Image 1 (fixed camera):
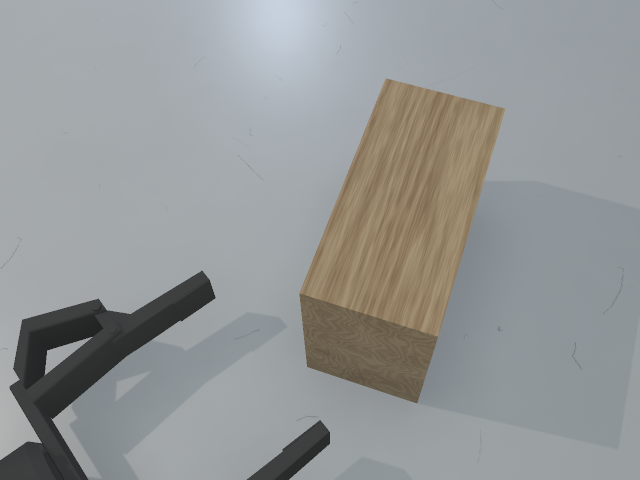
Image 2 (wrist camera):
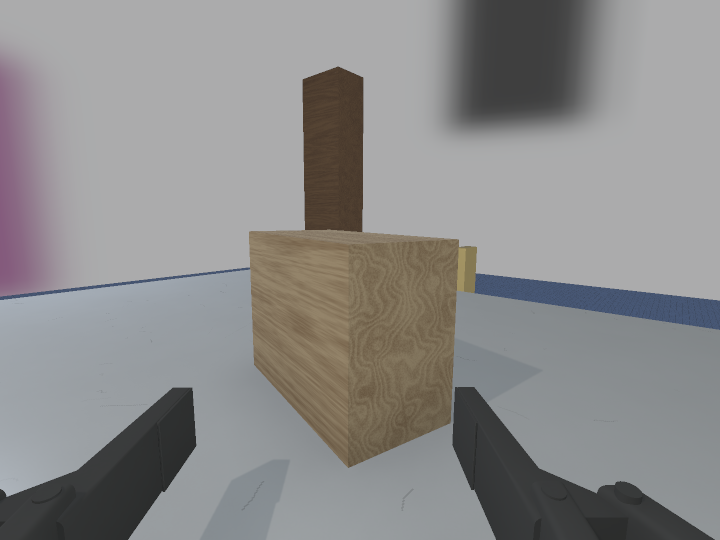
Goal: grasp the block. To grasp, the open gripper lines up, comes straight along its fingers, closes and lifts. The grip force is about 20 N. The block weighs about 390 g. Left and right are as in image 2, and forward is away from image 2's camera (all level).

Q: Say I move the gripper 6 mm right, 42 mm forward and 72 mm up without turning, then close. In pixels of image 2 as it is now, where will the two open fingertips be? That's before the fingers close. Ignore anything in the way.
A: (241, 204) and (449, 205)

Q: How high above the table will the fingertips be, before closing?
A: 106 mm

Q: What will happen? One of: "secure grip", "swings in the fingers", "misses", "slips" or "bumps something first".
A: misses
